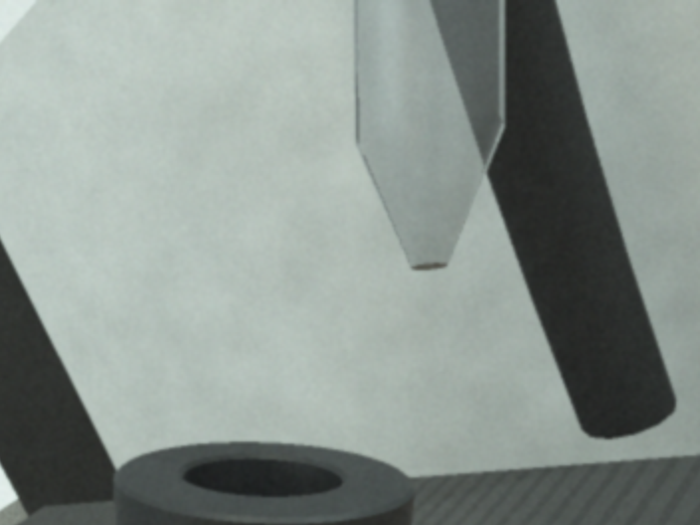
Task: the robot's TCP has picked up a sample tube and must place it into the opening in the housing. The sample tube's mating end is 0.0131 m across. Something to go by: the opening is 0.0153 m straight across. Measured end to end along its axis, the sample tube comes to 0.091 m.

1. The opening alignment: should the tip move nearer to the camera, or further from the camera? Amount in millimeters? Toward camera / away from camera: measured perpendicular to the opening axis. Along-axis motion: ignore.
4.7 mm nearer

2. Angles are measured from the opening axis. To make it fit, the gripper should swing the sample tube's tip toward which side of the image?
Left

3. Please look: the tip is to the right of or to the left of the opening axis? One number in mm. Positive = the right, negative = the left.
14.3

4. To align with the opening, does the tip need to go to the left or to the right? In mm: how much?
14.3 mm left

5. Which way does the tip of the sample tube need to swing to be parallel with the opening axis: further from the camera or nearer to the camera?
Further

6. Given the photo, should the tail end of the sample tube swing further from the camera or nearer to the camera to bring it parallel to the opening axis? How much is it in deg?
11.3° nearer

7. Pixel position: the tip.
(429, 266)

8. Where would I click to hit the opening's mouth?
(262, 473)

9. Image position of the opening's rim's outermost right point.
(342, 477)

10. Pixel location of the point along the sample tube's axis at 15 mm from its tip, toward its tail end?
(427, 100)

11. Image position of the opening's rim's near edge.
(253, 494)

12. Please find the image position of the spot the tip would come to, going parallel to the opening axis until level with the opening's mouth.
(411, 470)

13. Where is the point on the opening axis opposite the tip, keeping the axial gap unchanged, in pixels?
(270, 264)

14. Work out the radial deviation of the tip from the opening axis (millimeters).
15.0
